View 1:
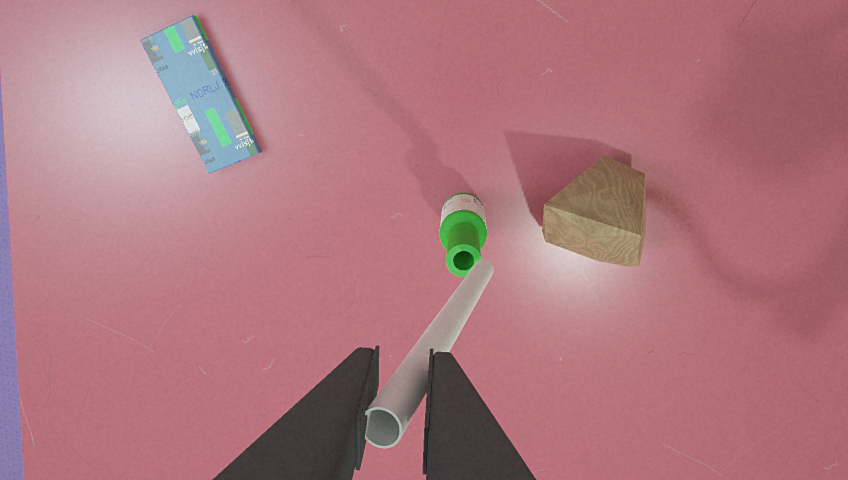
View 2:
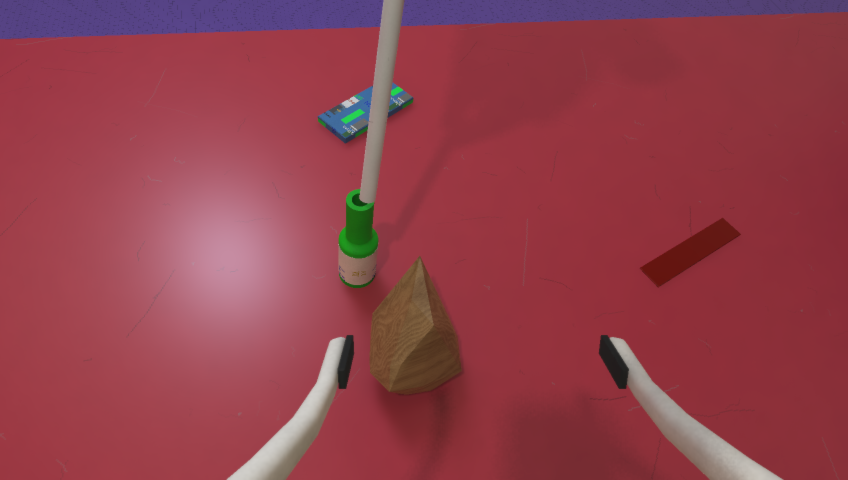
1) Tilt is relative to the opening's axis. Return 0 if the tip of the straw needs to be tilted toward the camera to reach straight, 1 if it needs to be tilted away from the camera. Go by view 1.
0

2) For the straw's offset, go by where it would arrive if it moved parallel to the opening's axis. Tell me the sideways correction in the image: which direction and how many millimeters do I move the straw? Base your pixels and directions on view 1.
Left, 8.1 mm

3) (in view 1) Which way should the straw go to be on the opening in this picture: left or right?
left

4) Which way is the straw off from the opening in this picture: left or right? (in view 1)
right

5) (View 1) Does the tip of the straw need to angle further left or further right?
Further left

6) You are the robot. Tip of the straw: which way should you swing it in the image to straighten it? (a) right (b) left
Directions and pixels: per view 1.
b
